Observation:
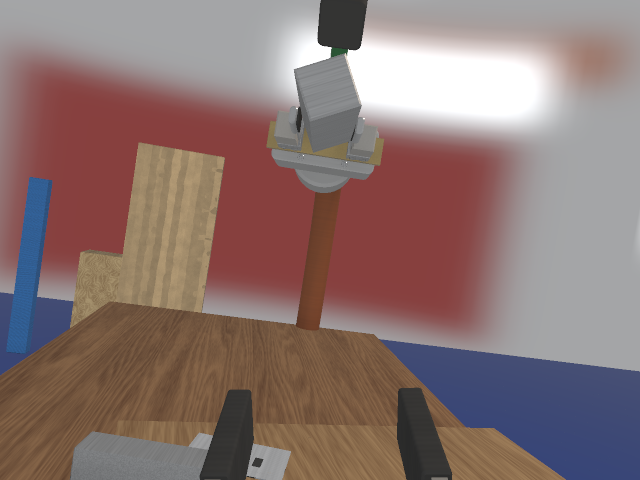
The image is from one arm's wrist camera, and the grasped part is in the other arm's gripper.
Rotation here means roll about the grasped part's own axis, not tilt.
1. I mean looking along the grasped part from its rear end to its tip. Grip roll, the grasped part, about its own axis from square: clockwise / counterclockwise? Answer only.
Clockwise

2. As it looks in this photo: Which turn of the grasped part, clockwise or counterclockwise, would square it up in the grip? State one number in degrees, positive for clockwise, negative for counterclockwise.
26

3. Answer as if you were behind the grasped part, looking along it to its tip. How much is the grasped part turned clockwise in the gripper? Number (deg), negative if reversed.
26

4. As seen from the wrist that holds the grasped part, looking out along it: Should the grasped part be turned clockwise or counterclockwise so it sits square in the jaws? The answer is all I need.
Counterclockwise
